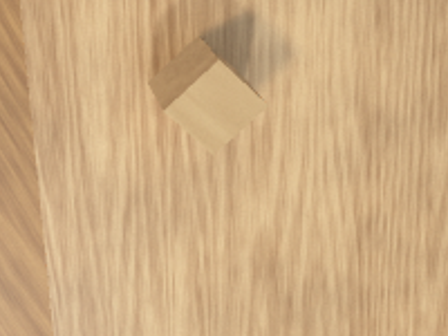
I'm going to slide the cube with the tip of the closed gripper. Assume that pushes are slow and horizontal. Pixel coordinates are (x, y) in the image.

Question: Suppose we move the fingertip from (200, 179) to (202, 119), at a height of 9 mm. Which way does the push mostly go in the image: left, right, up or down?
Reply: up

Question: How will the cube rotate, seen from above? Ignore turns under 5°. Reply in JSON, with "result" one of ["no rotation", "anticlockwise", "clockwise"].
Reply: {"result": "no rotation"}
